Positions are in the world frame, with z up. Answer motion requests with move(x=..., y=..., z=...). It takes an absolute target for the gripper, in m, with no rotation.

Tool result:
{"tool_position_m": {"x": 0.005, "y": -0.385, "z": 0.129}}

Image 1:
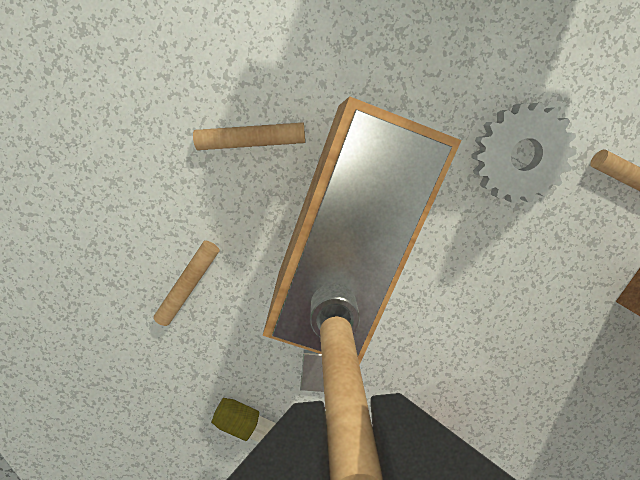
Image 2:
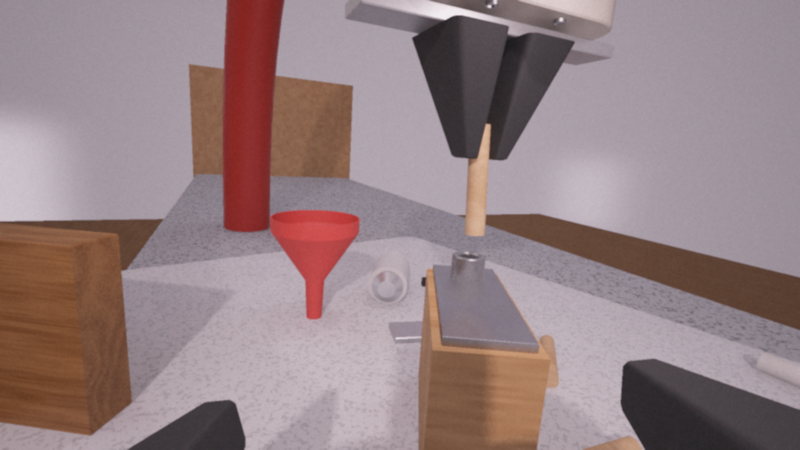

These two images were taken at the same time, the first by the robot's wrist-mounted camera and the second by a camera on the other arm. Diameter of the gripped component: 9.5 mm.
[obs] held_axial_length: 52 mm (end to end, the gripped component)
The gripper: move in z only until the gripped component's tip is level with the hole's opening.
move(x=0.005, y=-0.385, z=0.118)
